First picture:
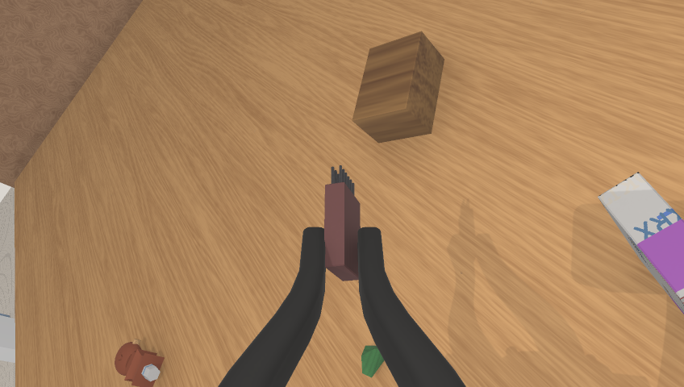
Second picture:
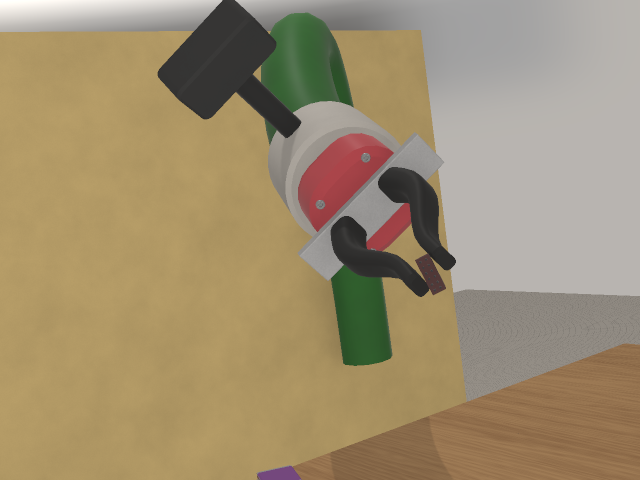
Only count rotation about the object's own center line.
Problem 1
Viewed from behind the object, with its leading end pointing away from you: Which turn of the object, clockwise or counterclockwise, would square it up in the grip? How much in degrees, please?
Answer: 18° clockwise
